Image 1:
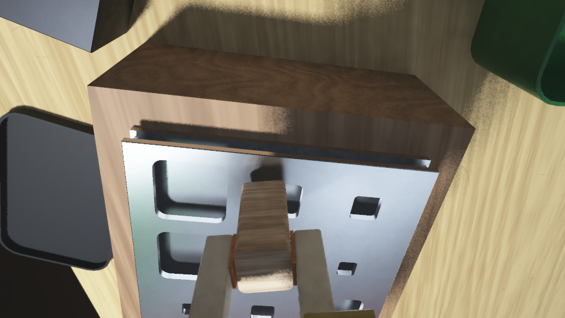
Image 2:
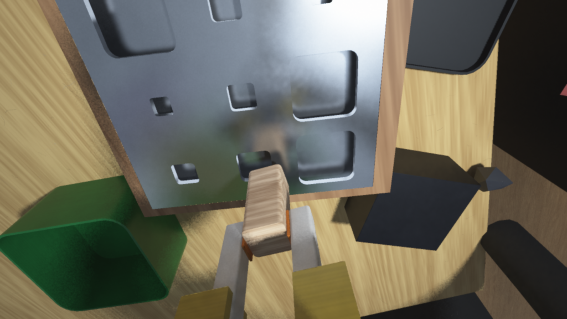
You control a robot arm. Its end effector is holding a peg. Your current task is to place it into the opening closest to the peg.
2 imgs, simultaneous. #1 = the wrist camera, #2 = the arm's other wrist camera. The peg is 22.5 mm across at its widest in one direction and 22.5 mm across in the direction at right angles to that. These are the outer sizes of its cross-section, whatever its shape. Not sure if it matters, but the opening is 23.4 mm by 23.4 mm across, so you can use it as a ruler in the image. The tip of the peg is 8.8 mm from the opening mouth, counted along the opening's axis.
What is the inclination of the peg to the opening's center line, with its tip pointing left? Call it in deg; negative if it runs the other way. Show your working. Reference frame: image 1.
Tip at [265, 199]
50 mm back along its center line: [264, 270]
If it were straight, that would be at [263, 274]
The difference has a component of 0.9 px right
At about 2.48 px/mm, that's 0.9 / 2.48 = 0.4 mm
Its tail end leans asin(0.4 / 50) = 0° that way
So: 0
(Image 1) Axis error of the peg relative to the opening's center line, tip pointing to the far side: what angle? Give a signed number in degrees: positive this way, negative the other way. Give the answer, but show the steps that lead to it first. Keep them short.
If it were straight, the peg would be seen about 37° from end-on
It's seen about 34° from end-on
Its tail end leans 37 - 34 = 3° to the near side, so its tip points to the far side
So: +3
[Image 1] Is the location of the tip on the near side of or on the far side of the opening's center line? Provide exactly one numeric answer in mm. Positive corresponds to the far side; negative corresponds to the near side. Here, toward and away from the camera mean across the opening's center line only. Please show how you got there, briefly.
Image 1: tip at [265, 199], opening at [280, 201]
Image 2: tip at [269, 180], opening at [255, 166]
Let g be the gap along the axis, d the offset away from image 1's camera, and s the offset to the right in image 1
s ≈ -8.2 mm
In image 1 it looks -1.2 mm out along the axis: 0.61 g + 0.79 d + 0.03 s = -1.2
In image 2 it looks 8.4 mm out along the axis: 0.54 g - 0.78 d + 0.31 s = 8.4
Solving: g = 8.8 mm, d = -8.0 mm
So: -8.0
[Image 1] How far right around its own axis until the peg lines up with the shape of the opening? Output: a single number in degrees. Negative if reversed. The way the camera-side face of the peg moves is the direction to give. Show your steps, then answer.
Across its tip, its midline runs from [243, 200] to [286, 197]
Matched to the opening, that would run from [243, 197] to [286, 201]
So it's rolled about 11° left
So: +11
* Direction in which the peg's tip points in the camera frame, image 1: [-0.04, -0.47, 0.88]
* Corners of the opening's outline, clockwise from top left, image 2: [235, 153], [269, 150], [274, 178], [241, 181]
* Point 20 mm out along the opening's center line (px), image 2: [253, 183]
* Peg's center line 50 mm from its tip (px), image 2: [268, 239]
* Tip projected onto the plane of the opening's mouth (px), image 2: [269, 173]
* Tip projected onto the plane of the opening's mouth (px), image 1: [265, 189]
